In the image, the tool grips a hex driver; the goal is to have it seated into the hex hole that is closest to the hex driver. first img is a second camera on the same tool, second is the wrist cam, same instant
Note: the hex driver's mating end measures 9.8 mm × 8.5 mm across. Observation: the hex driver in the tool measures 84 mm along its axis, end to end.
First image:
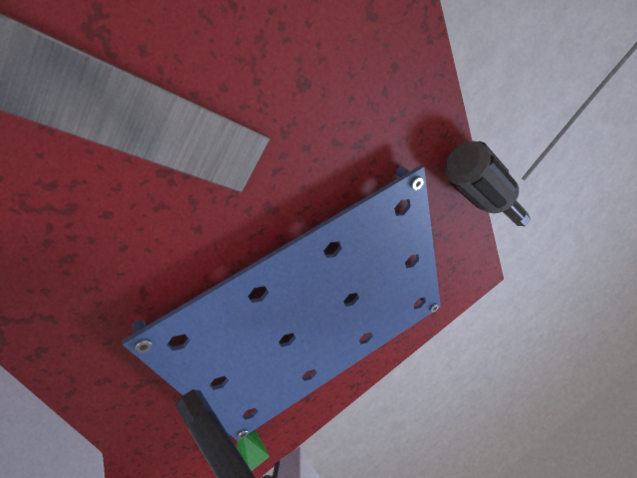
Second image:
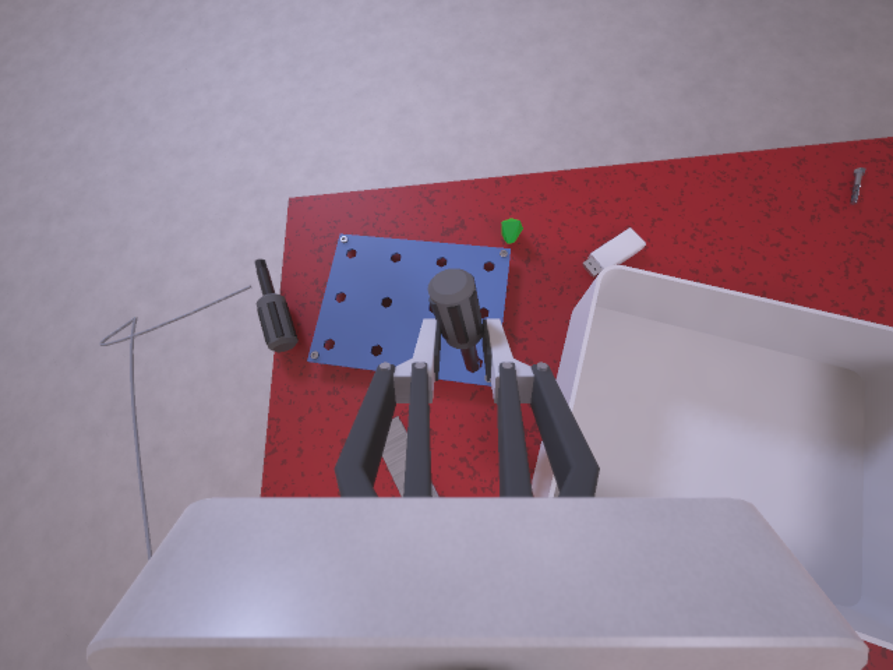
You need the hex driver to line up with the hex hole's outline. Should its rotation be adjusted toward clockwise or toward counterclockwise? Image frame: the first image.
It should be adjusted toward clockwise.
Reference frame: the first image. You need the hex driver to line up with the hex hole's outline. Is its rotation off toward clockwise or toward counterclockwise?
It's off toward counterclockwise.
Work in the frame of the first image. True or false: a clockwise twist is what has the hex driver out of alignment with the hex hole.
False
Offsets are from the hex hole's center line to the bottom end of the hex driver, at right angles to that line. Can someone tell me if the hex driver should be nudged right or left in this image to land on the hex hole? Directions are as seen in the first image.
It should be nudged right.
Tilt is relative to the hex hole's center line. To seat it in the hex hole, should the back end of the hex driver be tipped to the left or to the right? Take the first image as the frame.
left
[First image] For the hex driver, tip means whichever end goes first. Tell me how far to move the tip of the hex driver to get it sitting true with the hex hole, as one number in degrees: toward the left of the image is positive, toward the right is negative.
-13.2°
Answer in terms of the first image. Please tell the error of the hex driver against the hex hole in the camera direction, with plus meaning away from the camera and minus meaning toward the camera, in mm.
-8 mm
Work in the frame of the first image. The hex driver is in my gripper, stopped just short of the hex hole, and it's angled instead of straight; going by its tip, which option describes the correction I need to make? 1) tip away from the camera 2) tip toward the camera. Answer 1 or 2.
1
